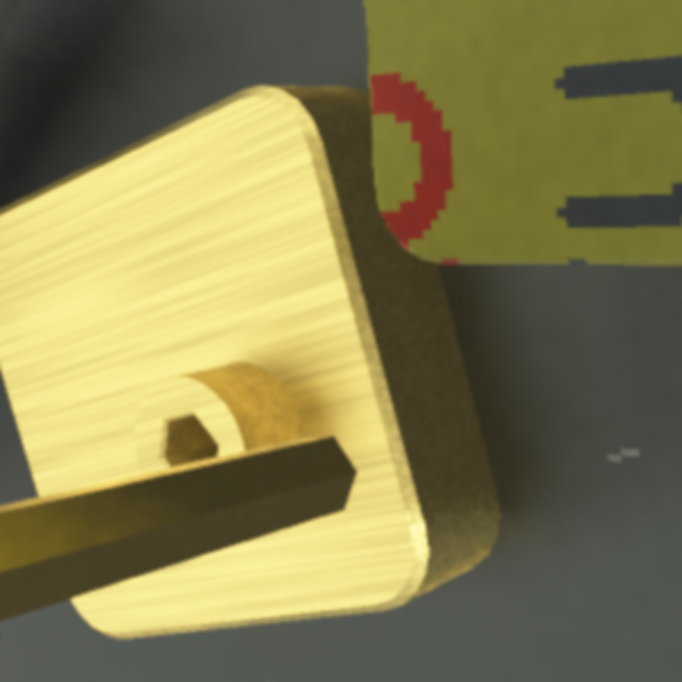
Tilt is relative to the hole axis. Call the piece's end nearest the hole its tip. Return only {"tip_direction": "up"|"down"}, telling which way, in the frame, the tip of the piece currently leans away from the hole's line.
{"tip_direction": "down"}
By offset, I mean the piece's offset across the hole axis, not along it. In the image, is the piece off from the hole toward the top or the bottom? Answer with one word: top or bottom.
bottom
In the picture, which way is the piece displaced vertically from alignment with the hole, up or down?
Down
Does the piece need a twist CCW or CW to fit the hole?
It needs a 6° twist CCW.
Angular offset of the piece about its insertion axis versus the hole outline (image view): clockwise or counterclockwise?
clockwise
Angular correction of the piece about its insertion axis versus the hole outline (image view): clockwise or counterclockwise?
counterclockwise
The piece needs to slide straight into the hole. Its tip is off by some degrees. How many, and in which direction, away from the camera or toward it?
6 degrees, away from the camera.
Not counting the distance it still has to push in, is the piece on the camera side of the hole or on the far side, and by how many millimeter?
On the camera side, 18.2 mm.
